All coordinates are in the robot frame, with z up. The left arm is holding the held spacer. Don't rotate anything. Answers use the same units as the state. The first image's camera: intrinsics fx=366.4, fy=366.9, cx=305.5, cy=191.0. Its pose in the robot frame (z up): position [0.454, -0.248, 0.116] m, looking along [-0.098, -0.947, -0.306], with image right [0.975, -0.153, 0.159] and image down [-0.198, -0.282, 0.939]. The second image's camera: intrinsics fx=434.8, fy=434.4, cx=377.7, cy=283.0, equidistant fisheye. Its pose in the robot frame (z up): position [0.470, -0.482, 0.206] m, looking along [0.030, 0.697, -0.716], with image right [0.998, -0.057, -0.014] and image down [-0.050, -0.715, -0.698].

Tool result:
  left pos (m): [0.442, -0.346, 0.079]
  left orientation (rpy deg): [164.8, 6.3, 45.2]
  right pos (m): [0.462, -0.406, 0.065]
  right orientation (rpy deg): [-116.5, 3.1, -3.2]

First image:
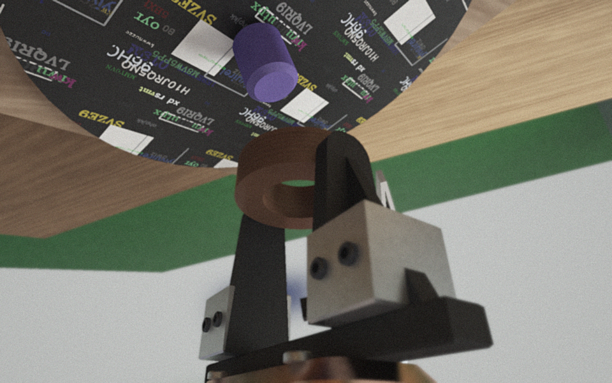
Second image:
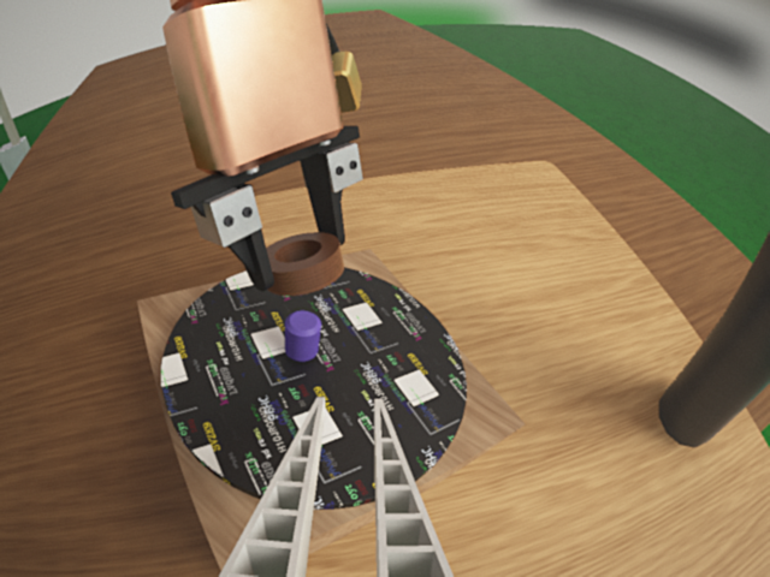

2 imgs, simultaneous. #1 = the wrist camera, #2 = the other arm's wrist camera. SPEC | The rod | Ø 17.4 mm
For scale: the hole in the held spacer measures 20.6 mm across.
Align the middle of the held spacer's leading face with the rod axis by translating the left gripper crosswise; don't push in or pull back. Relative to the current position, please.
[0.002, 0.001, 0.000]

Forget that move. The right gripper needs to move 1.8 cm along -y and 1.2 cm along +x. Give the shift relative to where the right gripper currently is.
[0.012, -0.018, 0.000]
